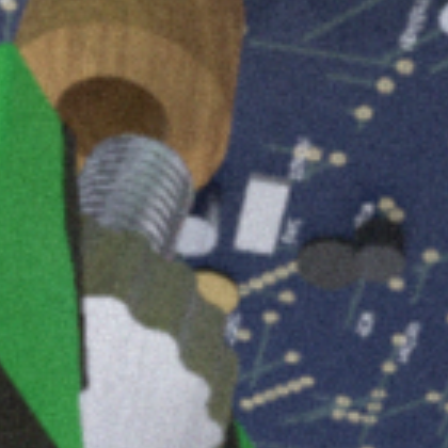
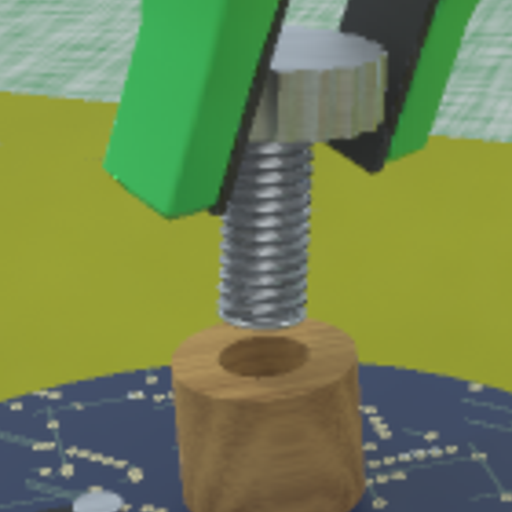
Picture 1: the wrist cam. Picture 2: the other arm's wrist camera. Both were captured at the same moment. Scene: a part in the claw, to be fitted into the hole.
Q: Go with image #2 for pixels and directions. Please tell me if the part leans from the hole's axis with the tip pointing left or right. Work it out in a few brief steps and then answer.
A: Tip at (261, 317)
20 mm back along its center line: (268, 139)
If it were straight, that would be at (248, 146)
The difference has a component of 21.4 px right
At about 9.44 px/mm, that's 21.4 / 9.44 = 2.3 mm
Its back end leans asin(2.3 / 20) = 7° that way, so its tip points left
Answer: Left
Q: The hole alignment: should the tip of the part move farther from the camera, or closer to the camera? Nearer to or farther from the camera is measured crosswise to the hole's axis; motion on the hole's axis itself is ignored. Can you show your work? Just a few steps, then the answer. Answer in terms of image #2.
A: Image #2: tip at (261, 317), hole at (263, 356)
Image #1: tip at (138, 182), hole at (110, 122)
Let g be the gap along the axis, d the offset away from image #2's camera, and s the offset to the right in image #2
s ≈ 0.1 mm
In image #2 it looks 4.3 mm out along the axis: 0.89 g + 0.45 d = 4.3
In image #1 it looks 3.4 mm across the axis (right is positive): -1.0 d + 0.1 s = 3.4
Solving: g = 6.5 mm, d = -3.4 mm
Answer: Farther
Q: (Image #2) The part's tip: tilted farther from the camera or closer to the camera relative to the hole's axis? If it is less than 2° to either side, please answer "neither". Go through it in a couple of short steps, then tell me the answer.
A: If it were straight, the part would be seen about 64° from end-on
It's seen about 71° from end-on
Its back end leans 71 - 64 = 7° farther from the camera, so its tip points closer to the camera
Answer: Closer
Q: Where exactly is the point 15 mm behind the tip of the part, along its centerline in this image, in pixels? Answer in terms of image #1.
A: (96, 286)
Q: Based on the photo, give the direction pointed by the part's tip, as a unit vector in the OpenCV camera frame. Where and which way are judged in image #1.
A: [0.25, -0.57, 0.78]
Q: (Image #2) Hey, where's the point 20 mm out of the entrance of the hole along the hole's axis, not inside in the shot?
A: (250, 191)
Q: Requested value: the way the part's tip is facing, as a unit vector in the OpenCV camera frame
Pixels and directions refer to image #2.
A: [-0.03, 0.96, 0.28]
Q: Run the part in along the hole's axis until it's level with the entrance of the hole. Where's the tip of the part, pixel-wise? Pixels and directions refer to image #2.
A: (265, 370)
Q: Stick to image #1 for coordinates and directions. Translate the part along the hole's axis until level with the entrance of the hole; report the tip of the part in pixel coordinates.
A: (148, 134)
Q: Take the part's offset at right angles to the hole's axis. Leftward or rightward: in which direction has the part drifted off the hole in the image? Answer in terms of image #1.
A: Rightward
